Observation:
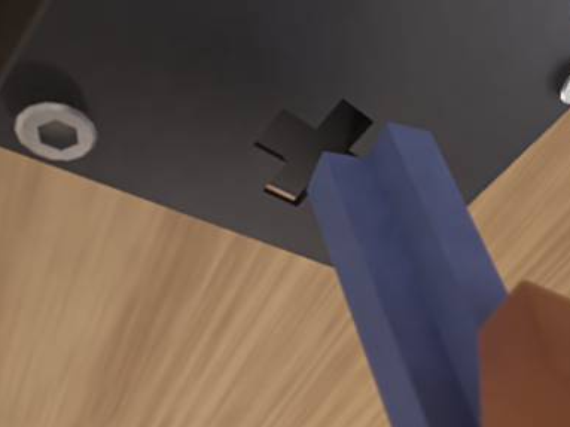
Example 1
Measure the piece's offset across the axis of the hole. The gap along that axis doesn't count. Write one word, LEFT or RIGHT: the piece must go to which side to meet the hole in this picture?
LEFT
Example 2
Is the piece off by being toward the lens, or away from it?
Toward the lens, 3.5 mm.
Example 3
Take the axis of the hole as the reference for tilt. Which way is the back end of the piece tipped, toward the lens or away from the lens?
Away from the lens
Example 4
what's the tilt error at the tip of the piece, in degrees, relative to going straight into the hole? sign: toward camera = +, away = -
+3°
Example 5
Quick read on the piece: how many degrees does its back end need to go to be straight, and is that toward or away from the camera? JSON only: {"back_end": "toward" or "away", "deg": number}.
{"back_end": "toward", "deg": 3}
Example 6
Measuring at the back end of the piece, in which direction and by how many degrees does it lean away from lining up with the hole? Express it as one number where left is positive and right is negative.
+7°
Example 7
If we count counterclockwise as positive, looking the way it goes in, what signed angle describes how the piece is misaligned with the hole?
23°
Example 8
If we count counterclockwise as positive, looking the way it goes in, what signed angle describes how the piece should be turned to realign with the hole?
-23°
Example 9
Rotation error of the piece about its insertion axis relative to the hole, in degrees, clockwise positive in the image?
-23
